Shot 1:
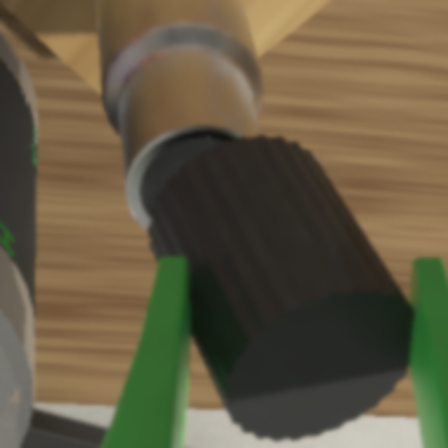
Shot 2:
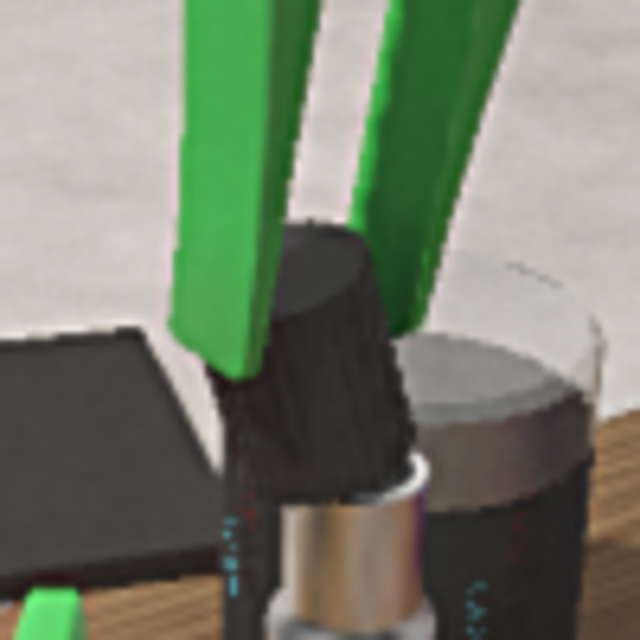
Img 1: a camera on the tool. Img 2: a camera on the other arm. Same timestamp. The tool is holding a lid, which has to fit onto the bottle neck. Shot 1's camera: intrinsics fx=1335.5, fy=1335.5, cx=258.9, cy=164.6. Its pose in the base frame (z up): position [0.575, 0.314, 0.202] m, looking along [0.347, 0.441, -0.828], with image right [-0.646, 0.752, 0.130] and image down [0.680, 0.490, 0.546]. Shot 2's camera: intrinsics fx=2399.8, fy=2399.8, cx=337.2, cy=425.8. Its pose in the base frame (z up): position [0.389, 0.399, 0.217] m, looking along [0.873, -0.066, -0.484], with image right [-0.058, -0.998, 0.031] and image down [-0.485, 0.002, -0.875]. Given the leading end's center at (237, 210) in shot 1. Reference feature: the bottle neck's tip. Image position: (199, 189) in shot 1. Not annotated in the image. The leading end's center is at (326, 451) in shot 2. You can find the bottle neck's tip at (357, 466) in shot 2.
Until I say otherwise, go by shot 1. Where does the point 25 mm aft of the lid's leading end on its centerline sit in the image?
(324, 368)
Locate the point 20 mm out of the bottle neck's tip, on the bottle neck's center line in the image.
(217, 298)
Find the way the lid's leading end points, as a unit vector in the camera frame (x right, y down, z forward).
[-0.36, -0.61, 0.71]
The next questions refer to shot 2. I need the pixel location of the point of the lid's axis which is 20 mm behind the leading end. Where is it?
(285, 307)
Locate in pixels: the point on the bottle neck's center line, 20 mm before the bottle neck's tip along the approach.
(363, 314)
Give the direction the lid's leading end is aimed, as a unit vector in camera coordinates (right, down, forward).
[0.22, 0.81, 0.54]
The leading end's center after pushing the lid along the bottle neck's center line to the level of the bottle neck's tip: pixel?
(325, 474)
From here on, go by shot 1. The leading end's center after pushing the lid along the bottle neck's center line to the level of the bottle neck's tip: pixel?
(234, 195)
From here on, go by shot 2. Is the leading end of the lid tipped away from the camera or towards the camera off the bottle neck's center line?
Away
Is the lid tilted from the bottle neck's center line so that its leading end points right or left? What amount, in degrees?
Right, 14.6°
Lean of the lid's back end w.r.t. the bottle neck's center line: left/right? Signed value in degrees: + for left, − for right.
14.6
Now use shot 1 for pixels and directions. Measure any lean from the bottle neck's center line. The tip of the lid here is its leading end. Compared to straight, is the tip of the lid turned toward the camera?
Yes
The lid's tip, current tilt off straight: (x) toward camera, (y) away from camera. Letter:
x
